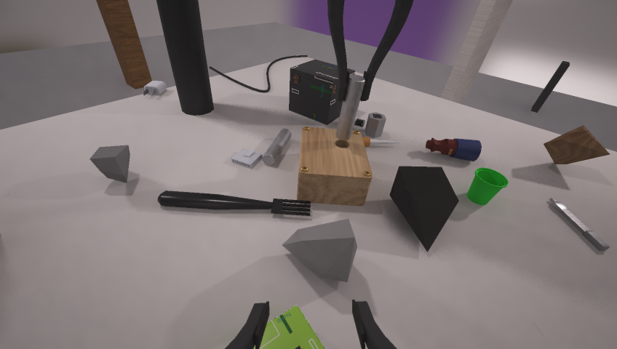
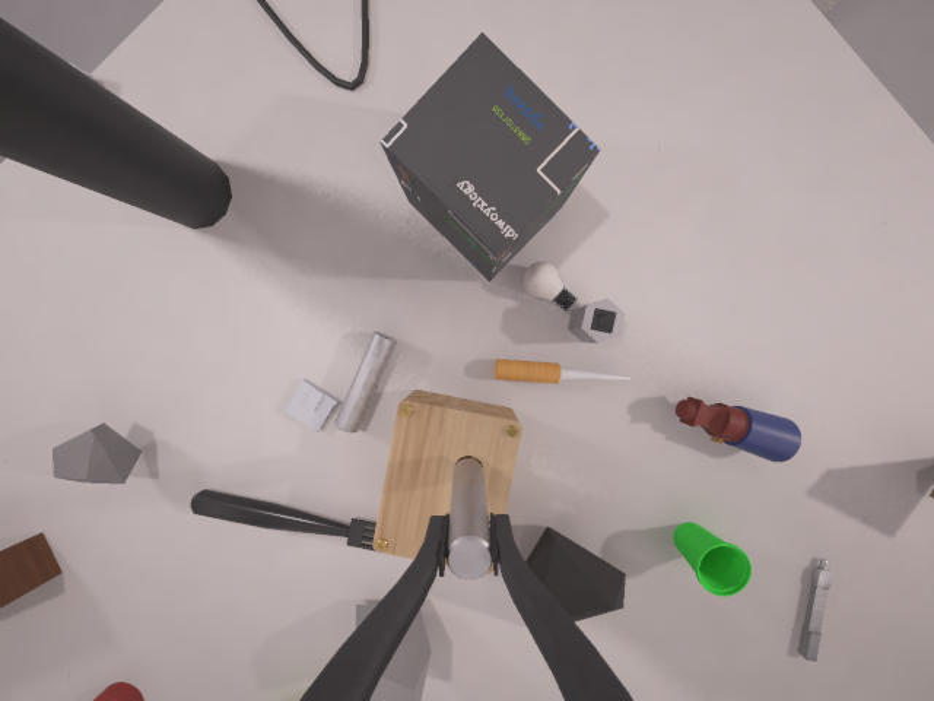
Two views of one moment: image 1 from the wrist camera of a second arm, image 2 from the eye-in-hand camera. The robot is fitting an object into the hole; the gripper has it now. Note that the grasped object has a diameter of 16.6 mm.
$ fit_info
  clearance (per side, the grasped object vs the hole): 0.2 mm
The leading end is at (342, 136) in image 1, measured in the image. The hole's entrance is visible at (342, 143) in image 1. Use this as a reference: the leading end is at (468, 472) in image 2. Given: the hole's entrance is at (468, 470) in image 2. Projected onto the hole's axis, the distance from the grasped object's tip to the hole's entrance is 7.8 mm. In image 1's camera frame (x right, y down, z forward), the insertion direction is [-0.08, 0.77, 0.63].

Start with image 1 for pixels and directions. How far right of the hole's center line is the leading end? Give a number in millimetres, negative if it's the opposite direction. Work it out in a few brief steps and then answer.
Leading end at (342, 136), hole at (342, 143)
Gap along the axis ≈ 7.8 mm
Pushed straight in, it lands at (341, 142)
Its miss has a component of 0.7 px left
Scale that way ≈ 0.89 px/mm
Offset = 0.7 / 0.89 = 0.8 mm
Answer: -0.8
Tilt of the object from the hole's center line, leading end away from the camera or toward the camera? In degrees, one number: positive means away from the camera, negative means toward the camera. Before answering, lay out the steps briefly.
If it were straight, the object would be seen about 60° from end-on
It's seen about 58° from end-on
Its tail end leans 60 - 58 = 2° toward the camera, so its leading end points away from the camera
Answer: 2
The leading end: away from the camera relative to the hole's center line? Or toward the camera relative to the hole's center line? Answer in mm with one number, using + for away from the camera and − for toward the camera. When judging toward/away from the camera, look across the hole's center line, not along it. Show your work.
Image 1: leading end at (342, 136), hole at (342, 143)
Image 2: leading end at (468, 472), hole at (468, 470)
Let g be the gap along the axis, d the offset away from image 1's camera, and s the offset to the right in image 1
s ≈ -0.8 mm
In image 1 it looks 7.7 mm out along the axis: 0.85 g + 0.52 d = 7.7
In image 2 it looks 1.0 mm out along the axis: 0.37 g - 0.88 d + 0.3 s = 1.0
Solving: g = 7.9 mm, d = 1.9 mm
Answer: 1.9
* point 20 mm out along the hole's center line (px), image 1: (345, 128)
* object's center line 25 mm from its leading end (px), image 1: (347, 117)
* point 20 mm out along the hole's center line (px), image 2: (468, 485)
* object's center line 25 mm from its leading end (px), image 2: (468, 496)
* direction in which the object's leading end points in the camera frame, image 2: [0.00, -0.09, 1.00]
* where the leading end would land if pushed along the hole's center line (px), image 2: (468, 466)
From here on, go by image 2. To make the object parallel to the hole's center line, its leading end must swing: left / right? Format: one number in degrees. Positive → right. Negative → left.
2
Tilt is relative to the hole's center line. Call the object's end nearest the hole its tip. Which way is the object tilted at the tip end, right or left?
Left
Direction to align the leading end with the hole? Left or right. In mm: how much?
right, 0.2 mm
